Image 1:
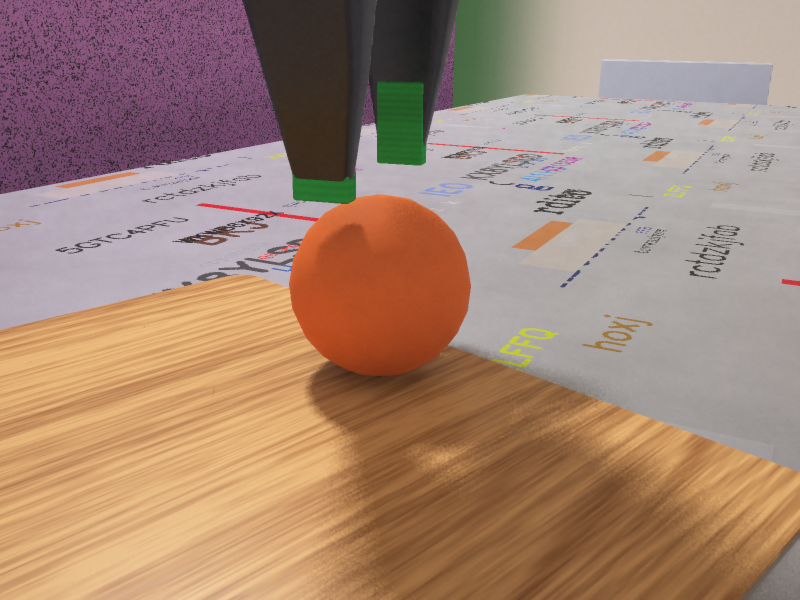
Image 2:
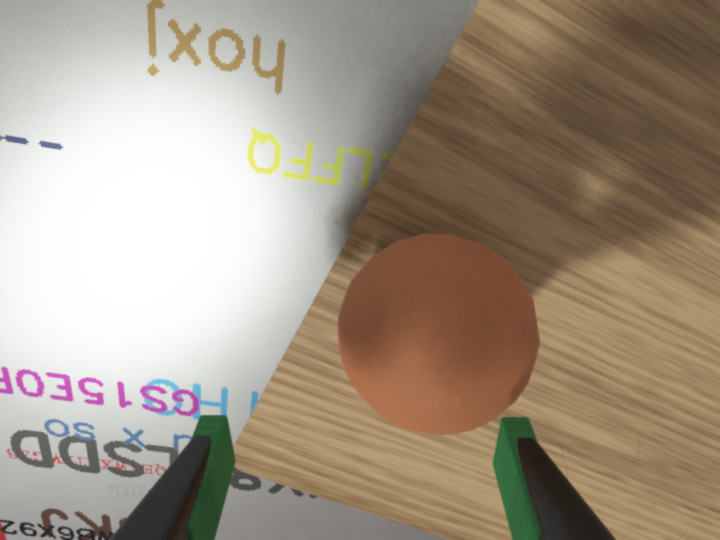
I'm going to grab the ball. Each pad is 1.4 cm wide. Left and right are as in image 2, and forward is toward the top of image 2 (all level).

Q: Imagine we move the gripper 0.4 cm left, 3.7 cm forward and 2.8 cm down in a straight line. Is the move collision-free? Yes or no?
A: No
